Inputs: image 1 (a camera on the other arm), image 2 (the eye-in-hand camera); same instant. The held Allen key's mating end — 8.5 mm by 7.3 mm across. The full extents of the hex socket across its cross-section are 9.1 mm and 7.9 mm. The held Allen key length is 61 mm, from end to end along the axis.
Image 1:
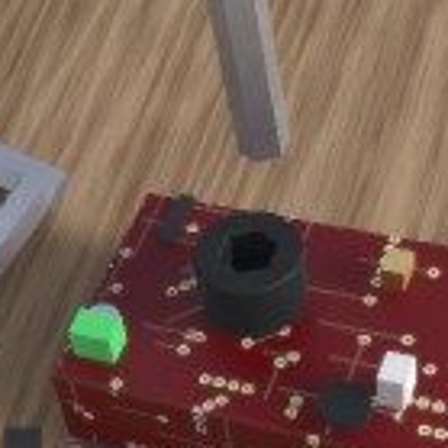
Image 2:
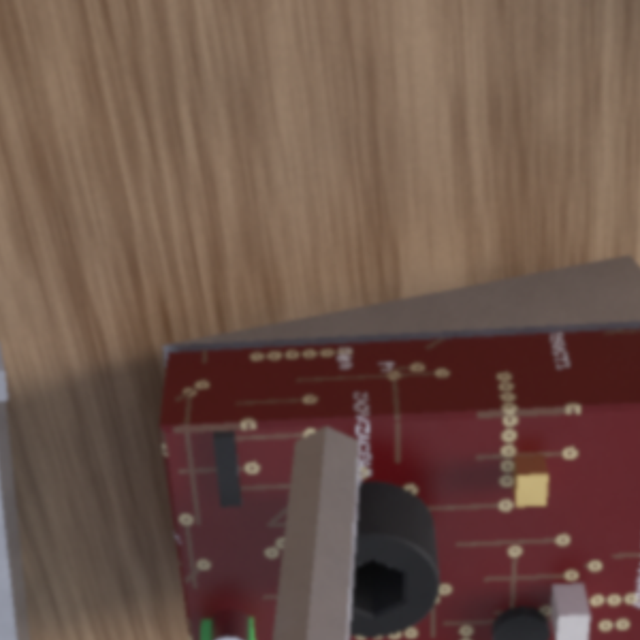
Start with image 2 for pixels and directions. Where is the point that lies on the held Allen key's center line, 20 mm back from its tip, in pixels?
[318, 565]
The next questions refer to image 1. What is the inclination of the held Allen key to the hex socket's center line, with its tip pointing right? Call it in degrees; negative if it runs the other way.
4
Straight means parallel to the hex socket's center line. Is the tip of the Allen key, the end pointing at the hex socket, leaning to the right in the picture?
Yes
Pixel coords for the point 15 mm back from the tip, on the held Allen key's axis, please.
[251, 76]
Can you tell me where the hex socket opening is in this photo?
[248, 249]
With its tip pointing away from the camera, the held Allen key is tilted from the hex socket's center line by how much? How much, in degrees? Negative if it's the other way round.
-1
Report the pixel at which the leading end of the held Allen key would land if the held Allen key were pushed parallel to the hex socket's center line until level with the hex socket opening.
[264, 148]
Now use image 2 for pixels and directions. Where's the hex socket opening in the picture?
[372, 589]
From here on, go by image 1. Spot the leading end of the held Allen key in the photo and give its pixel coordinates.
[264, 146]
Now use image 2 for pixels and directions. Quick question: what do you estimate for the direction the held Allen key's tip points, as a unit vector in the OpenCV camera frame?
[0.08, -0.71, 0.70]
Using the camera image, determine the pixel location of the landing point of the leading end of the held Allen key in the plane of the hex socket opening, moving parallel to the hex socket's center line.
[328, 451]
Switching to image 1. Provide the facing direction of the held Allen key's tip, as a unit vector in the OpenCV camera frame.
[0.31, 0.56, 0.77]
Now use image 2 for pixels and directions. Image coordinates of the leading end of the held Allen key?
[328, 453]
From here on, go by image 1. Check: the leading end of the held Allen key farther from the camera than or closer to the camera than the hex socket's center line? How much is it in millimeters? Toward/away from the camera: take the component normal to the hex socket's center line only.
21.3 mm farther
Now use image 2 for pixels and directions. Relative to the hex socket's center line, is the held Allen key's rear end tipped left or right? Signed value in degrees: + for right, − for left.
-4
